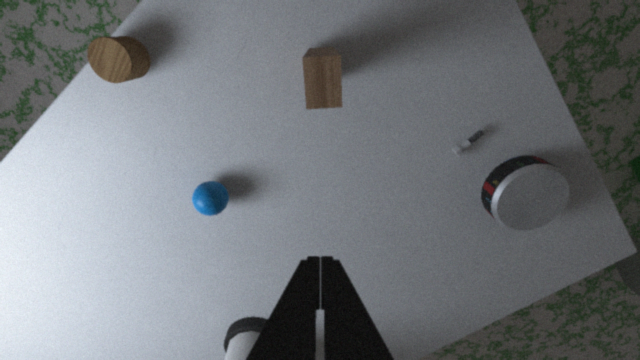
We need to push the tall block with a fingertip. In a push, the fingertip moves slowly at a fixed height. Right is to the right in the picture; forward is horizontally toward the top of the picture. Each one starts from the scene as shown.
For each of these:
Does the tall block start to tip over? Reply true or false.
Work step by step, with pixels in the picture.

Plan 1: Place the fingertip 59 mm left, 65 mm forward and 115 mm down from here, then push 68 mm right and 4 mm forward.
Center of mass: (322, 72)
Path: (236, 82) to (333, 76)
The push is 113 mm up, and the edge of the base is 12 mm past the center of mass.
Tipping takes table friction over about 0.1, and most tables have more.
Answer: true

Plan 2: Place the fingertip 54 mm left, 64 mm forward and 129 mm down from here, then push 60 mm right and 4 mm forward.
Center of mass: (322, 72)
Path: (248, 81) to (328, 76)
The push is 98 mm up, and the edge of the base is 12 mm past the center of mass.
Tipping takes table friction over about 0.1, and most tables have more.
Answer: true
